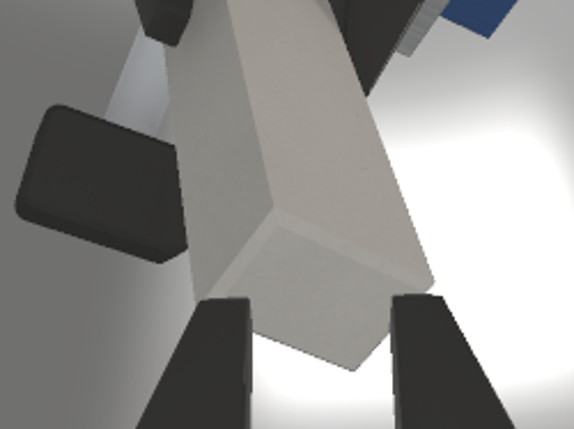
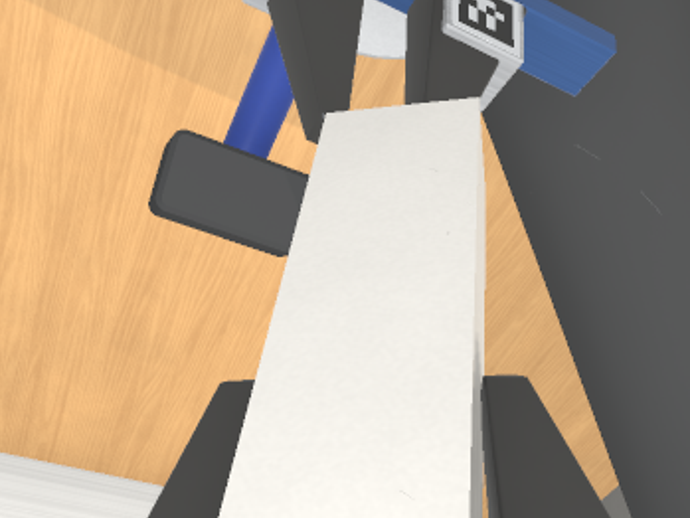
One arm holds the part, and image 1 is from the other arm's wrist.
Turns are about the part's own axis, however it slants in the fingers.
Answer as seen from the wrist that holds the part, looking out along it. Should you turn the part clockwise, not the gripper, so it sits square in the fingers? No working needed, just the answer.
Yes
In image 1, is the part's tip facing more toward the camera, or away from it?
Toward
